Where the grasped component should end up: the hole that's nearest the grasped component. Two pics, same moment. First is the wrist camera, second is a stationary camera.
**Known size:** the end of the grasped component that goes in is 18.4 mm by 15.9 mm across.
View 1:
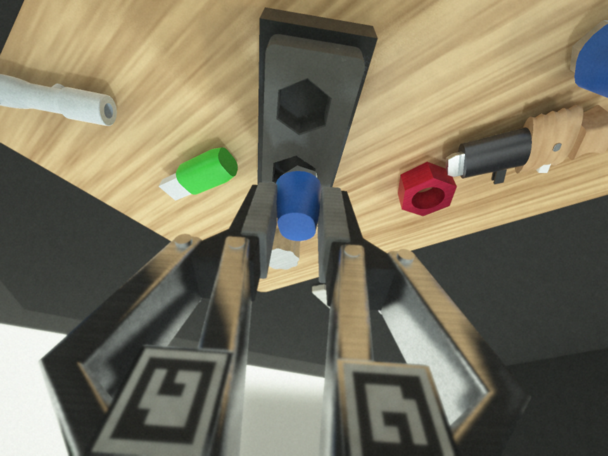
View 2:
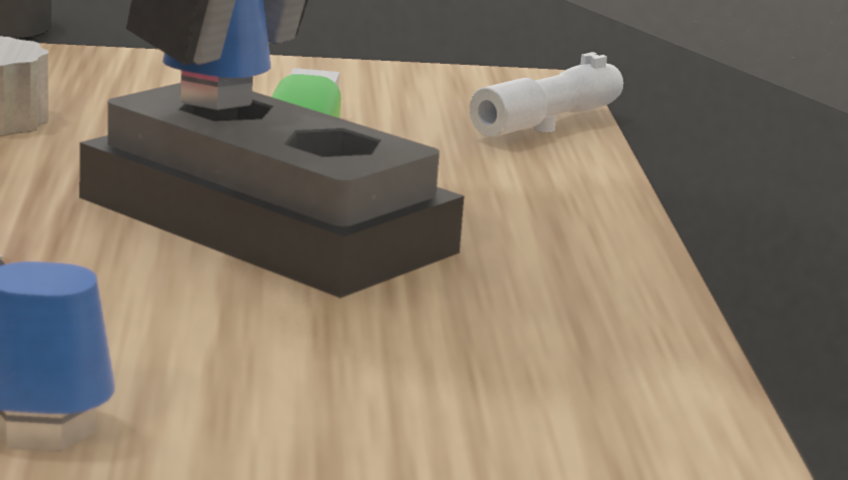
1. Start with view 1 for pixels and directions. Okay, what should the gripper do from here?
Roll the grasped component 16 degrees clockwise, as seen from its rear end. Shift the grasped component 3.5 mm left. Then guide it straight in.
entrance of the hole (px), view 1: x=293, y=175
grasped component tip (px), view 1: x=300, y=180
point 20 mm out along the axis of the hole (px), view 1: x=290, y=206
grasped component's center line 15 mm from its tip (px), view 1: x=298, y=203
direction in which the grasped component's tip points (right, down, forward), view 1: [0.06, -0.77, 0.63]
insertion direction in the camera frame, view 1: [0.06, -0.77, 0.63]
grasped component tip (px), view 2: x=215, y=98
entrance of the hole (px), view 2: x=226, y=107
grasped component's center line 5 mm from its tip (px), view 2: x=216, y=77
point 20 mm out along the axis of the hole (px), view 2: x=229, y=22
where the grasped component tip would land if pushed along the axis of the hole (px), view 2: x=215, y=110
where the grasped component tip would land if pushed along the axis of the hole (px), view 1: x=300, y=176
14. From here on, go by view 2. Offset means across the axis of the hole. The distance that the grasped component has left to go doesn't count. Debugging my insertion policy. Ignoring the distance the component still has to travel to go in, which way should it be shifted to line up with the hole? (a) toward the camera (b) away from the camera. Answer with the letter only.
b
